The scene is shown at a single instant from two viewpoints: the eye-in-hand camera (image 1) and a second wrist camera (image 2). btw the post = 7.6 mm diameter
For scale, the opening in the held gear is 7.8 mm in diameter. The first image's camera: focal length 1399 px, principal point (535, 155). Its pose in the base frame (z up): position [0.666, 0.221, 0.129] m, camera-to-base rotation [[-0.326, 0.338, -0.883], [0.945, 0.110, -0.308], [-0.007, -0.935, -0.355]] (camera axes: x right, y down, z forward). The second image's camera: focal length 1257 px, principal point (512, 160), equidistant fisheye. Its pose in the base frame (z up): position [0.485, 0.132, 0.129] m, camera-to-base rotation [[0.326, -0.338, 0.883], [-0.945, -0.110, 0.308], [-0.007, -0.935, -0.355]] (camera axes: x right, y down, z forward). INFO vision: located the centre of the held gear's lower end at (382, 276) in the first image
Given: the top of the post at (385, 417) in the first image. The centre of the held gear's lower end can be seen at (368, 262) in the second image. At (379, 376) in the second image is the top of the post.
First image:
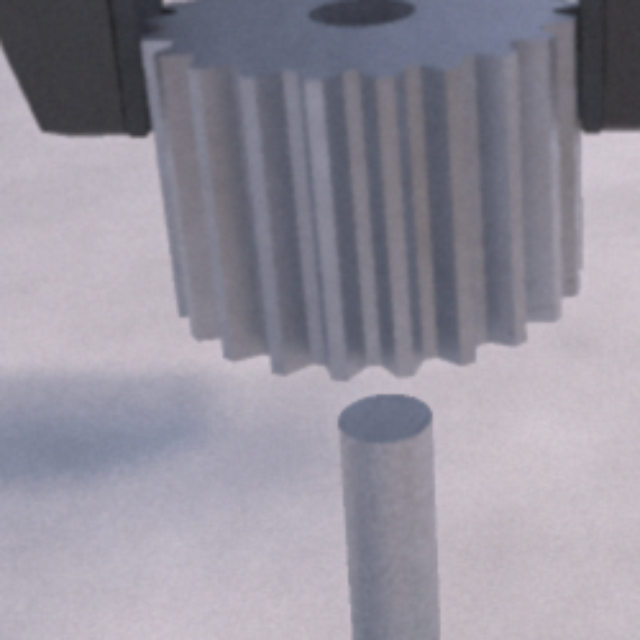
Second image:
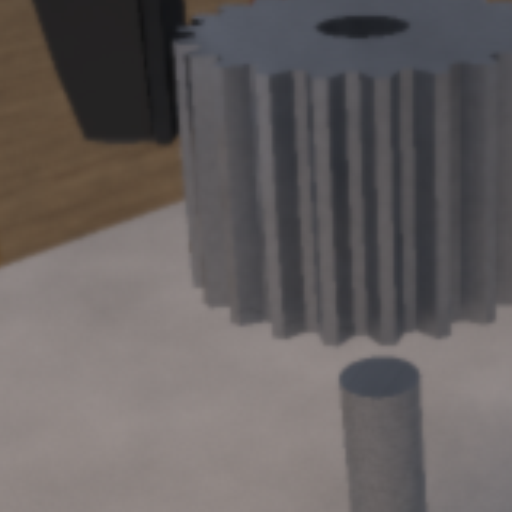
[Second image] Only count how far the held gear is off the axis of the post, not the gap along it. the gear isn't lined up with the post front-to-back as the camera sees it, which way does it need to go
back, away from the camera
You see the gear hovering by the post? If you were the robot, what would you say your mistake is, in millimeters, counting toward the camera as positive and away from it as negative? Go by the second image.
+1 mm
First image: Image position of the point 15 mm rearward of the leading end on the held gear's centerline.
(368, 96)
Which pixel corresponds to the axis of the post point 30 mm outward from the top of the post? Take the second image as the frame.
(362, 68)
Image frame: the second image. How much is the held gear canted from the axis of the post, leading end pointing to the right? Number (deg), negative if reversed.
-1.3
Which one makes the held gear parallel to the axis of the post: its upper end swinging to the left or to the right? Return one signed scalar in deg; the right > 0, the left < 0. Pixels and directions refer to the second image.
-1.3
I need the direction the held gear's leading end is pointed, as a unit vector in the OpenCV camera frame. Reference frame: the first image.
[0.03, 0.93, 0.37]
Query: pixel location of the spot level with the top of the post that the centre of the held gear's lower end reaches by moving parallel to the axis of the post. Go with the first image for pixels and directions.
(389, 412)
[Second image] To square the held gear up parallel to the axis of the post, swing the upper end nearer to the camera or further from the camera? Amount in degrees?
0.8° nearer
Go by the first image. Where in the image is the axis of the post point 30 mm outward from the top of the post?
(367, 63)
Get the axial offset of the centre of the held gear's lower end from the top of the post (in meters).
0.012
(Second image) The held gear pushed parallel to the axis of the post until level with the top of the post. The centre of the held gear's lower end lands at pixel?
(376, 381)
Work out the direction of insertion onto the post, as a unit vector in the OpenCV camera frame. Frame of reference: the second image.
[0.01, 0.93, 0.35]
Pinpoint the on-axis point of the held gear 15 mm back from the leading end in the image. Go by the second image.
(364, 101)
